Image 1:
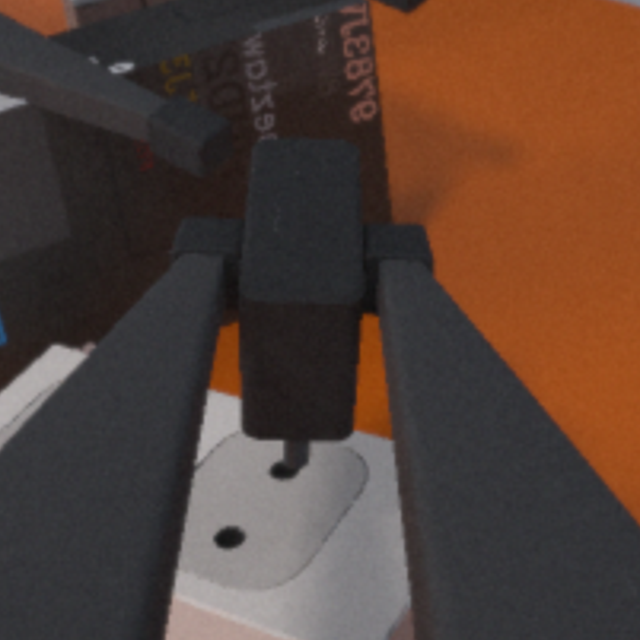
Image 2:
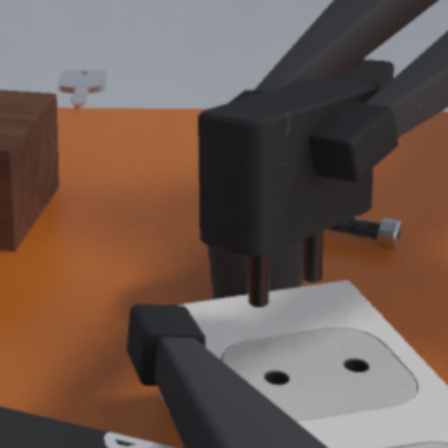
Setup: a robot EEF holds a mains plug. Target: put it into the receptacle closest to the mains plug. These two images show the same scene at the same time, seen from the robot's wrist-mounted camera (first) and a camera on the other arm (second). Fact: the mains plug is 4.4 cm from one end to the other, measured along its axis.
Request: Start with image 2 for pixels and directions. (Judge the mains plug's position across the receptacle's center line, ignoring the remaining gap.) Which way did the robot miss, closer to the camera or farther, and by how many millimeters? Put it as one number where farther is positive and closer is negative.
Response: +4 mm

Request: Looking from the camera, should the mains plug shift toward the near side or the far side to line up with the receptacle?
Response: Near side

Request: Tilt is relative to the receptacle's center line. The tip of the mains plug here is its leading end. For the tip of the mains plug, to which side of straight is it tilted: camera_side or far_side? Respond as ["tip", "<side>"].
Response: ["tip", "camera_side"]

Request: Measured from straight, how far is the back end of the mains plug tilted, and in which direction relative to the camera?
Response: 9°, away from the camera

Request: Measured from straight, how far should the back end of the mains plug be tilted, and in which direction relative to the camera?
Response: 9°, toward the camera

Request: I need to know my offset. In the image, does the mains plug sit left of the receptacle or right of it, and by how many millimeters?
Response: Left of it, 8 mm

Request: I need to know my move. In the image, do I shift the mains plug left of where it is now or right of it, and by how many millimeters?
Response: Right of it, 8 mm

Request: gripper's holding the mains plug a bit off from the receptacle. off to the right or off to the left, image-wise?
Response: to the left

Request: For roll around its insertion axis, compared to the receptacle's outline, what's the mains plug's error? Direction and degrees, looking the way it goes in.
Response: Counterclockwise 29°

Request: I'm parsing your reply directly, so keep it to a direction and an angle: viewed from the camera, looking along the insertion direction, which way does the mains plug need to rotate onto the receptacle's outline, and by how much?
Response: clockwise 29°

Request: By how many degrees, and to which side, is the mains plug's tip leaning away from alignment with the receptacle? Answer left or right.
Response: 4 degrees, right

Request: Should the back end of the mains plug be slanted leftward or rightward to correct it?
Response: It should be slanted rightward.
